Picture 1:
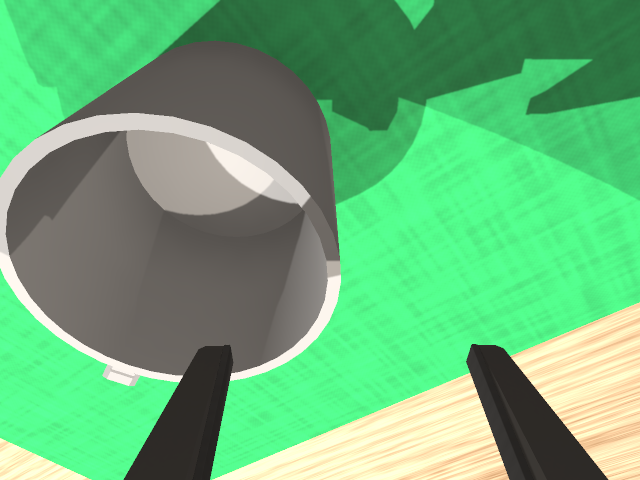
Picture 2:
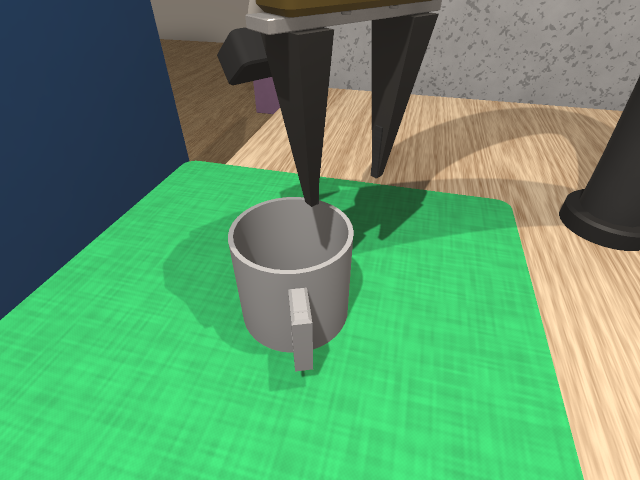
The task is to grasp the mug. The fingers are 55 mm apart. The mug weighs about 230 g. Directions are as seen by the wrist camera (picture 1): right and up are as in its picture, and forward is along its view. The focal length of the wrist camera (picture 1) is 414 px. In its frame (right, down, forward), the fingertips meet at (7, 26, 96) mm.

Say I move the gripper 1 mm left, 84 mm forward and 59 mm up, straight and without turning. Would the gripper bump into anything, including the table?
Yes
